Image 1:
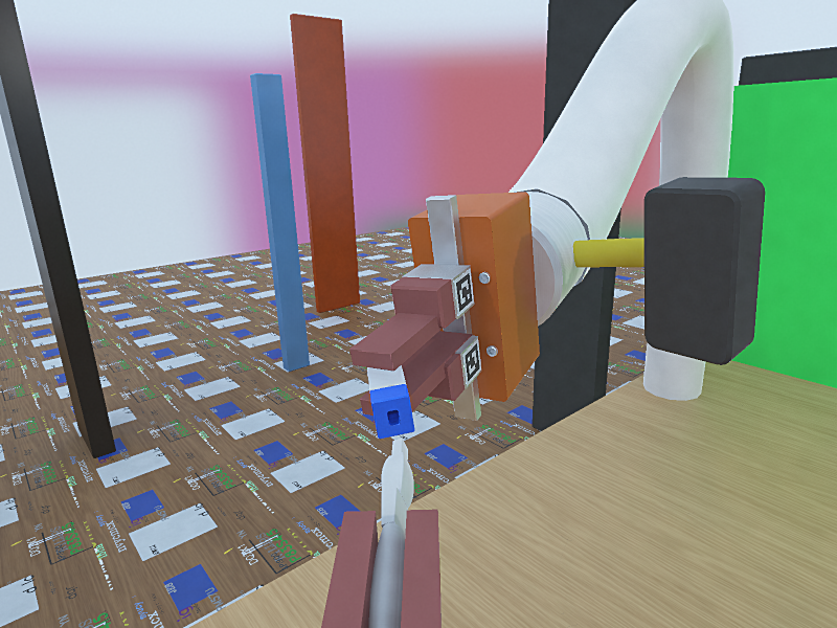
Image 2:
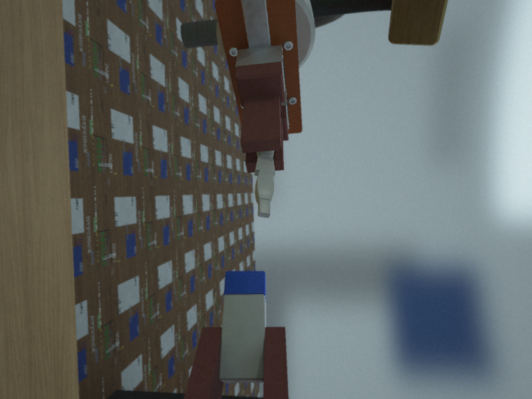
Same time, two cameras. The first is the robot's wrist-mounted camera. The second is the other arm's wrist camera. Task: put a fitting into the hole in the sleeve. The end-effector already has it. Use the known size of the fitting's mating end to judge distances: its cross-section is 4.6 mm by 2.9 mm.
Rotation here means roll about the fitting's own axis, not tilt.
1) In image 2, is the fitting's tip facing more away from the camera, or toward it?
Toward
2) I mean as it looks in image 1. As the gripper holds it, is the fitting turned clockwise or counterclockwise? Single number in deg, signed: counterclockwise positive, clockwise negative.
+19
